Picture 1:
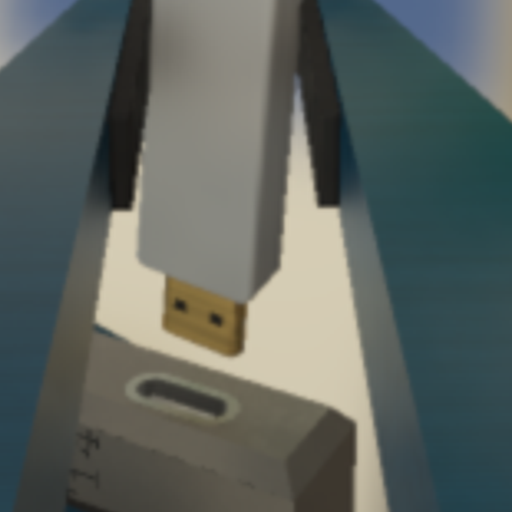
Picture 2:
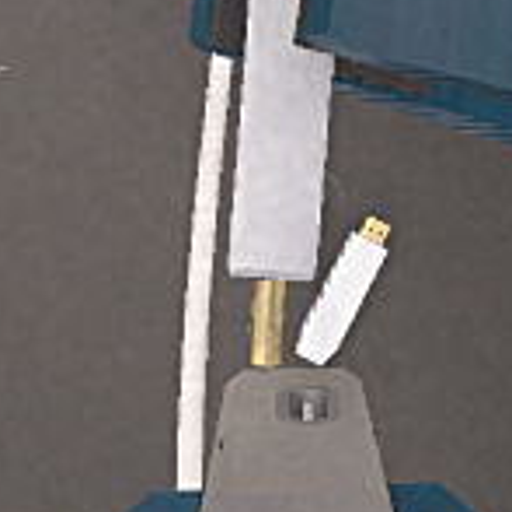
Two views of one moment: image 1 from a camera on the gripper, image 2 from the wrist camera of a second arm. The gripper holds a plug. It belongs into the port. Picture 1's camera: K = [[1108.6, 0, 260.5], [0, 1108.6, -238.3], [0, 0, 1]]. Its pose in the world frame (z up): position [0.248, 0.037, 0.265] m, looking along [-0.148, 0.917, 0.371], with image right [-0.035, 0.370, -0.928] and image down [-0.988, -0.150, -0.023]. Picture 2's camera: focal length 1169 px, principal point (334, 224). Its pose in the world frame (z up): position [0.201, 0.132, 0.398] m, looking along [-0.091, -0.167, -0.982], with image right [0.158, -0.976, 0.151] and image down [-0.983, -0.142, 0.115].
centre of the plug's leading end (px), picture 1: (202, 339)
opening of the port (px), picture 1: (181, 398)
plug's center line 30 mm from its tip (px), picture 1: (225, 22)
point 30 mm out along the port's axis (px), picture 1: (190, 56)
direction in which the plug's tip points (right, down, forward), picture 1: [-0.07, 0.99, 0.12]
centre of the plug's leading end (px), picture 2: (262, 361)
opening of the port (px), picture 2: (307, 404)
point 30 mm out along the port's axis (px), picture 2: (300, 26)
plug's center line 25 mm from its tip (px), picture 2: (288, 48)
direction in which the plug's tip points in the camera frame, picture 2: [-0.08, 1.00, 0.01]
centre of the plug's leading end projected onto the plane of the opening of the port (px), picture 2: (263, 405)
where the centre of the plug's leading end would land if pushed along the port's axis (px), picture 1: (201, 379)

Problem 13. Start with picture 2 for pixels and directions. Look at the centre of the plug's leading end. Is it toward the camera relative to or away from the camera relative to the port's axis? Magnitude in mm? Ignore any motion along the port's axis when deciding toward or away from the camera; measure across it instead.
toward, 0.1 mm

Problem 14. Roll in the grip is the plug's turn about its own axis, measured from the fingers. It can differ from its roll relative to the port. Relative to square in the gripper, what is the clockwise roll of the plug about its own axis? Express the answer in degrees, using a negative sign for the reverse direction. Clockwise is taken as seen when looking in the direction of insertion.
29

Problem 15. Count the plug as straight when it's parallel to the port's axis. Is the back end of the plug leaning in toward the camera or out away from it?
away

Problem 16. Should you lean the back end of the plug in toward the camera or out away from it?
toward

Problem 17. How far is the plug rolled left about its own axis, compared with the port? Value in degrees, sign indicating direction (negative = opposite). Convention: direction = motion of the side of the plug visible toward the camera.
-2

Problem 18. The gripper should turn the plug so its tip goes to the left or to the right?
So the tip goes to the right.

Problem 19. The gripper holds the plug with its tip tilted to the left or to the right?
The tip is tilted to the left.

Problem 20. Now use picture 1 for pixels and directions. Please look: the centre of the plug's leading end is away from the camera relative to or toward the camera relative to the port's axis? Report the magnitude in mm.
away, 3.1 mm
